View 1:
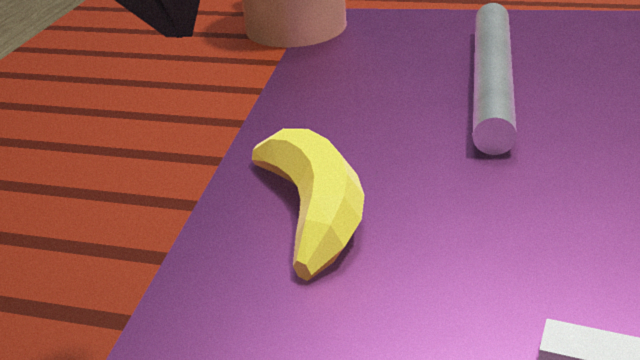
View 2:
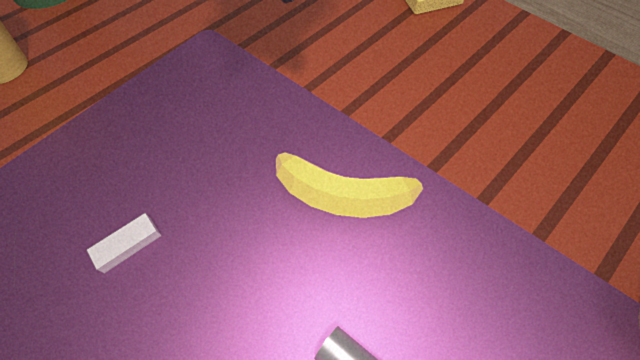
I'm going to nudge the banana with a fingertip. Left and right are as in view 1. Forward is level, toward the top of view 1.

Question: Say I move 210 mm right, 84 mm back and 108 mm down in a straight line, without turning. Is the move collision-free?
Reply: Yes.
